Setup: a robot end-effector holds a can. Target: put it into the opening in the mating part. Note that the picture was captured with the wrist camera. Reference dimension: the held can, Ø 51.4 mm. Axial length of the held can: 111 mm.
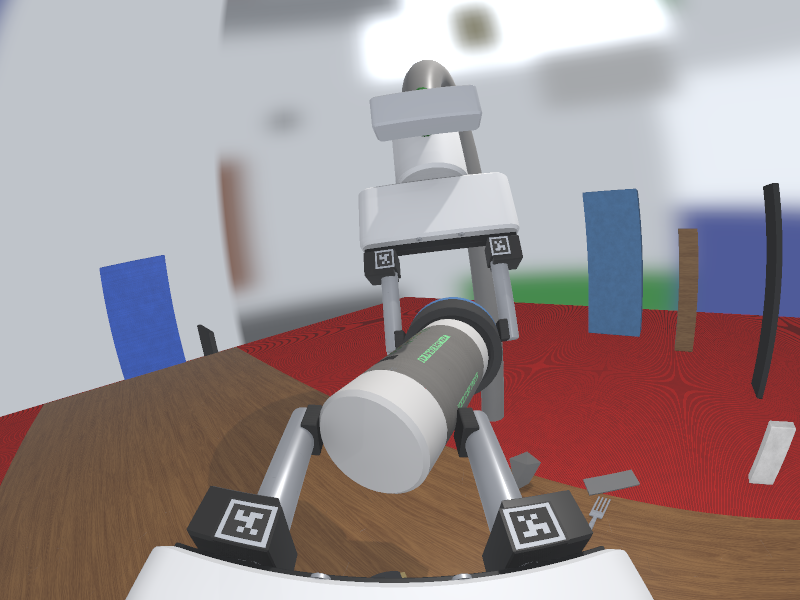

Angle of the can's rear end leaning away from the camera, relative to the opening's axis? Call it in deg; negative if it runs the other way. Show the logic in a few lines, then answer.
Leading end at (451, 355)
50 mm back along its center line: (424, 386)
If it were straight, that would be at (447, 391)
The difference has a component of 1.1 px toward the camera
At about 1.6 px/mm, that's 1.1 / 1.6 = 0.7 mm
Its rear end leans asin(0.7 / 50) = 1° that way, so its leading end points away from the camera
Final answer: -1
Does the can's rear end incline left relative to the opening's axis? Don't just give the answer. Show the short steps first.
Leading end at (451, 355)
50 mm back along its center line: (424, 386)
If it were straight, that would be at (447, 391)
The difference has a component of 23.7 px left
At about 1.85 px/mm, that's 23.7 / 1.85 = 12.8 mm
Its rear end leans asin(12.8 / 50) = 15° that way, so its leading end points right
Final answer: Yes
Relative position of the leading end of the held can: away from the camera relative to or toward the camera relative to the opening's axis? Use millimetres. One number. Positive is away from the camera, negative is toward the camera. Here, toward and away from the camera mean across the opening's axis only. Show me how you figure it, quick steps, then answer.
Leading end at (451, 355), opening at (451, 356)
Gap along the axis ≈ 10.1 mm
Pushed straight in, it lands at (452, 349)
Its miss has a component of 6.6 px toward the camera
Scale that way ≈ 1.3 px/mm
Offset = 6.6 / 1.3 = 5.1 mm
Final answer: -5.1
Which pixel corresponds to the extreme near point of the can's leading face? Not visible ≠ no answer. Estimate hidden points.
(454, 321)
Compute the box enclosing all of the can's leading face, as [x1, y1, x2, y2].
[419, 321, 485, 386]
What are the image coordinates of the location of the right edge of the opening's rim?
(490, 359)
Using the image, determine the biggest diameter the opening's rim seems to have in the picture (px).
78 px
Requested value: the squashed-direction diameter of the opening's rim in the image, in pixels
71 px
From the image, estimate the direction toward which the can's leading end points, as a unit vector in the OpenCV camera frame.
[0.42, -0.20, 0.89]
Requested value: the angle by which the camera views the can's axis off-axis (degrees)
27 deg
